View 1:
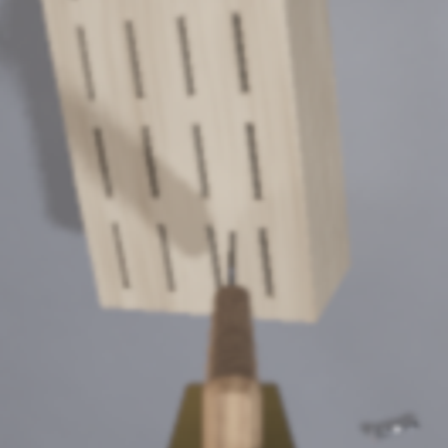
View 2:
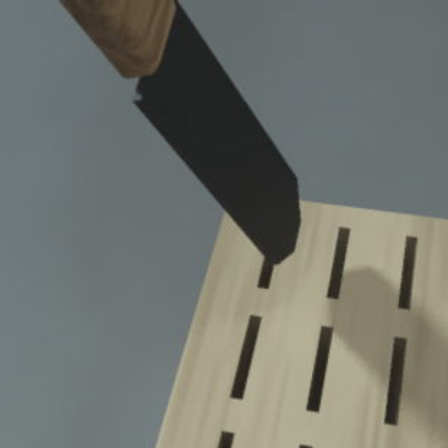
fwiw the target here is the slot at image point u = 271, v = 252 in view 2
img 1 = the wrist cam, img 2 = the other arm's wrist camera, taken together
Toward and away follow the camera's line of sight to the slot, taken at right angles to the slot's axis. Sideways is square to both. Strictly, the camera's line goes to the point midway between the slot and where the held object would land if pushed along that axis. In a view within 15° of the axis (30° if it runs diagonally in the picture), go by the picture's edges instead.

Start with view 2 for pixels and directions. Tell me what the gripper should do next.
Tilt the held knife's rear end 24° to the right and 12° further from the camera, pivoting on its tip. Turn it 4° anticlockwise, as seen from its rear end. Move the held knife 6.6 mm to the left and 5.0 mm further from the camera. Then push it straight in.
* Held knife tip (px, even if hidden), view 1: (231, 266)
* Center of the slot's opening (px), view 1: (265, 262)
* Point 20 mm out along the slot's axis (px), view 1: (244, 288)
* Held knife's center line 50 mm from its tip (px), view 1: (231, 298)
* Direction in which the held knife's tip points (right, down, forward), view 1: [0.00, -0.19, 0.98]
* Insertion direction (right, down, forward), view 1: [0.37, -0.44, 0.82]
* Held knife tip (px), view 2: (296, 236)
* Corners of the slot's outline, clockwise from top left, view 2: (273, 218), (284, 219), (268, 289), (256, 287)
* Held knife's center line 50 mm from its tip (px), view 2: (209, 121)
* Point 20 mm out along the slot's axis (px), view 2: (273, 200)
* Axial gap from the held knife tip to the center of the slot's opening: 12.1 mm
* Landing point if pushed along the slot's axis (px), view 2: (294, 266)
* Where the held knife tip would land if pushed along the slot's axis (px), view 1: (244, 251)

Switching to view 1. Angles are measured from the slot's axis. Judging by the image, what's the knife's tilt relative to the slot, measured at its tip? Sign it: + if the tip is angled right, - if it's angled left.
-7°
